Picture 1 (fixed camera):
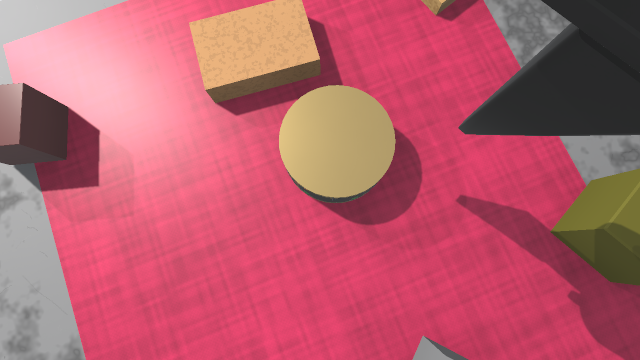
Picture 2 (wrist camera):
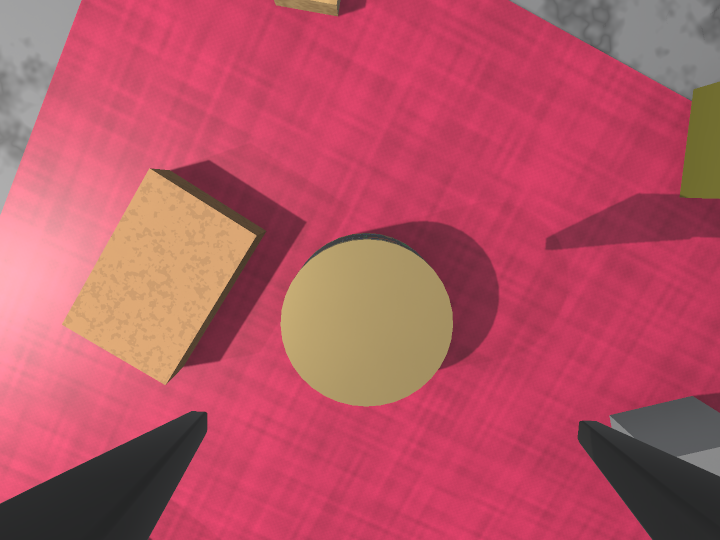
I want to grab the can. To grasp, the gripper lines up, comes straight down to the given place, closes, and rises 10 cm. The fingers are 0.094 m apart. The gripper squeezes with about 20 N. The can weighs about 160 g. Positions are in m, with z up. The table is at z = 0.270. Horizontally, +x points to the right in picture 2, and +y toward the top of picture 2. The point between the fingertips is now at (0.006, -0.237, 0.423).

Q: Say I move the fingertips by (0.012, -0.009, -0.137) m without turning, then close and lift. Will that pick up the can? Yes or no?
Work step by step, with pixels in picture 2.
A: Open fingertips: (310, 315) and (486, 320)
Their height above the table: 0.016 m
Way in: a finger hits the can at (306, 321).
Answer: No

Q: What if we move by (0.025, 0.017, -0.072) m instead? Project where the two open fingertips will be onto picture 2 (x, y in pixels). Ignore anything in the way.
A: (324, 293) and (564, 299)

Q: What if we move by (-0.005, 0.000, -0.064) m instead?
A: (245, 343) and (492, 349)

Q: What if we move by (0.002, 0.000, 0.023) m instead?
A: (182, 474) and (637, 484)

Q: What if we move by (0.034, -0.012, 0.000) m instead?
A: (343, 464) and (708, 473)
